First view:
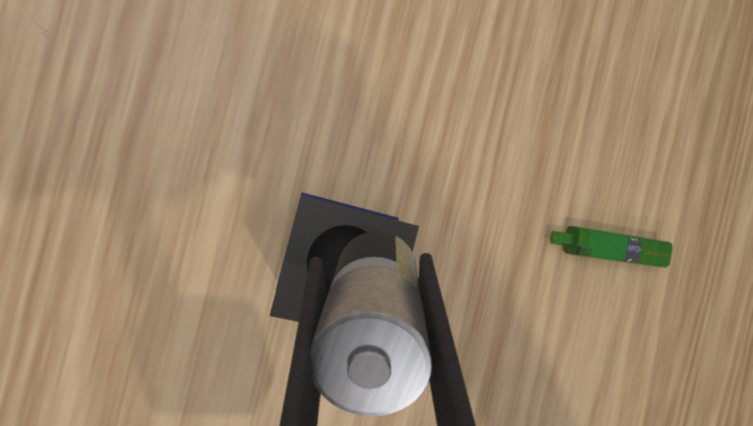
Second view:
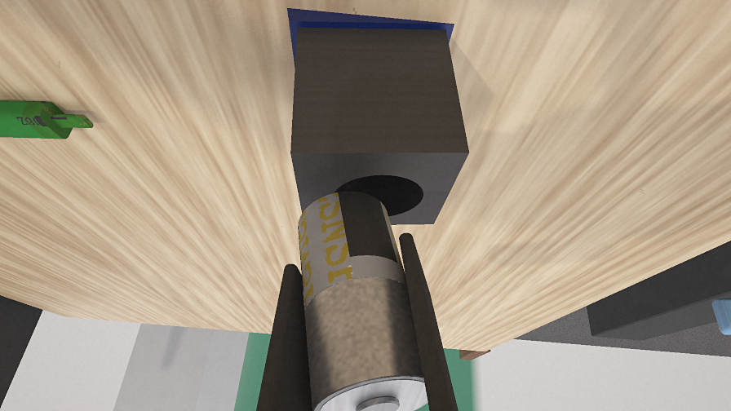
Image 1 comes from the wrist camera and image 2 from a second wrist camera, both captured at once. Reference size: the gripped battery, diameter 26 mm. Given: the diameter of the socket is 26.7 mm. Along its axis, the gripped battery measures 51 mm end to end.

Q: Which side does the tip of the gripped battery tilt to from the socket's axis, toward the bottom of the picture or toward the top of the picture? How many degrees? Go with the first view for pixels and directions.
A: 15 degrees up
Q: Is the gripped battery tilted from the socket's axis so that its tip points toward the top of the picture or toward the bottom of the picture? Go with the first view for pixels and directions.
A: up
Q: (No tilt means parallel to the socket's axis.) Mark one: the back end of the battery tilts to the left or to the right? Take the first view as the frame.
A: left
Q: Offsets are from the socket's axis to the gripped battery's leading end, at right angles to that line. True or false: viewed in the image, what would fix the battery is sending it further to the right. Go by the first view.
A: False
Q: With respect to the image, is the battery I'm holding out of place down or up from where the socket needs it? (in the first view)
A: down
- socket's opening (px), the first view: x=344, y=262
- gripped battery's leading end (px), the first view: x=377, y=267
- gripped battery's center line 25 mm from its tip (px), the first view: x=374, y=305
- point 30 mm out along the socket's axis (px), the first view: x=353, y=279
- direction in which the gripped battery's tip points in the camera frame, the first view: [0.03, -0.28, 0.96]
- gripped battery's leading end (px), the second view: x=343, y=223
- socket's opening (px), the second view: x=378, y=198
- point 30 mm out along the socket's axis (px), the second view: x=384, y=300
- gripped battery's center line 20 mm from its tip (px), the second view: x=354, y=281
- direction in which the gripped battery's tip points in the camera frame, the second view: [-0.17, -0.70, 0.69]
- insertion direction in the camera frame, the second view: [-0.04, -0.89, 0.46]
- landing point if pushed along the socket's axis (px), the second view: x=342, y=201
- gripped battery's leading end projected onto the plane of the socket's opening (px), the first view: x=374, y=263
